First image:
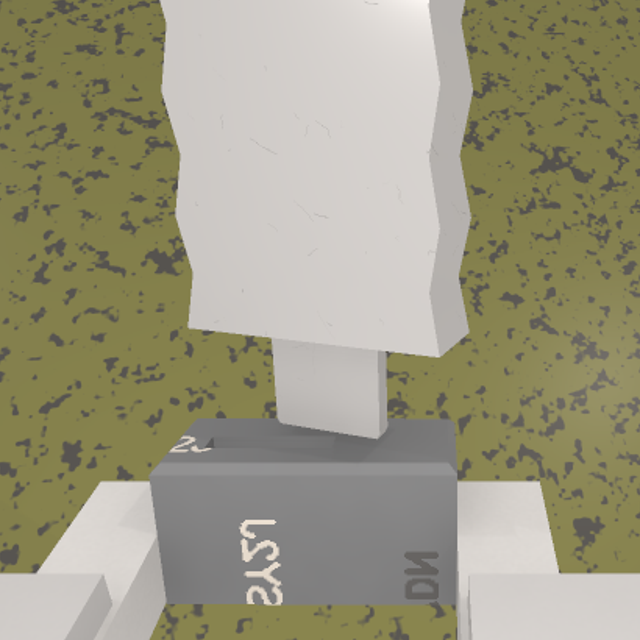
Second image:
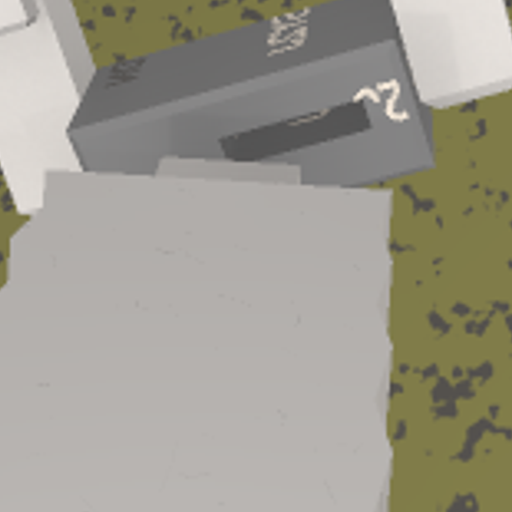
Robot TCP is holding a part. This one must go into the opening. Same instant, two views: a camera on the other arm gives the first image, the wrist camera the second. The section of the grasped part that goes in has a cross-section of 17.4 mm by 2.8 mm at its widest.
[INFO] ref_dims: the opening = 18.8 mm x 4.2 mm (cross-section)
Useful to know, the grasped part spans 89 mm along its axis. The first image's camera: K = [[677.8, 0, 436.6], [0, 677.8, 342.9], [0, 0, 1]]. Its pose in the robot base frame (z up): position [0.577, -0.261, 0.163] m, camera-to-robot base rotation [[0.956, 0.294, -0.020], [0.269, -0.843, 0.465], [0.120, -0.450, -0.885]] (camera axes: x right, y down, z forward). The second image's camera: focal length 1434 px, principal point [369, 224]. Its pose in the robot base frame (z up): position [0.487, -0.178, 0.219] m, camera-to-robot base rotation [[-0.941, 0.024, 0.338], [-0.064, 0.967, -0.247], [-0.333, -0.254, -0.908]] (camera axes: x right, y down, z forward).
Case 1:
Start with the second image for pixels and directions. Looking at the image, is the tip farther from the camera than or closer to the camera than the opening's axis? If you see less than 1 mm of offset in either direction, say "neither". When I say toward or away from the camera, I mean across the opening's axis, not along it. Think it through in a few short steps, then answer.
The second image: tip at [231, 170], opening at [295, 133]
The first image: tip at [331, 427], opening at [271, 442]
Let g be the gap along the axis, d the offset away from the second image's camera, and s the offset to the right in the second image
s ≈ -6.9 mm
In the second image it looks 5.7 mm out along the axis: 0.41 g + 0.91 d + 0.04 s = 5.7
In the first image it looks 1.2 mm out along the axis: 0.91 g + 0.3 d + 0.29 s = 1.2
Solving: g = 1.6 mm, d = 5.9 mm
=> farther
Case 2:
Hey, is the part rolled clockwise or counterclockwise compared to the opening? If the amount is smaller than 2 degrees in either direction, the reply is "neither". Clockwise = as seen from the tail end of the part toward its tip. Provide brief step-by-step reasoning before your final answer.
Across its tip, its midline runs from [165, 166] to [297, 174]
Matched to the opening, that would run from [169, 187] to [294, 153]
So it's rolled about 20° clockwise
=> clockwise
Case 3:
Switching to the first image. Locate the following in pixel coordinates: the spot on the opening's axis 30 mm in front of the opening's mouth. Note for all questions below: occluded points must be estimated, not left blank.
[255, 242]
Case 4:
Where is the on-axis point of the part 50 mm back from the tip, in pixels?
[314, 75]
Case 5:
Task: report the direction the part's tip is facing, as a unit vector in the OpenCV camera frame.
[0.00, 0.96, 0.29]
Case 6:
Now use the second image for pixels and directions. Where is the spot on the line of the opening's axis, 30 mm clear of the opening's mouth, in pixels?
[278, 249]
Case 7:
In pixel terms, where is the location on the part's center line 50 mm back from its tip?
[178, 399]
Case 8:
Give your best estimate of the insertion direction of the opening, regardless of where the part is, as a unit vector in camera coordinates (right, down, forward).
[0.01, -0.47, 0.89]
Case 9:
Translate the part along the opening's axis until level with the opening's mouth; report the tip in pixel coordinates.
[232, 165]
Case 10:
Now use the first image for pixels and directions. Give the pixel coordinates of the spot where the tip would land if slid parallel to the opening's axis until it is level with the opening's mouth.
[332, 436]
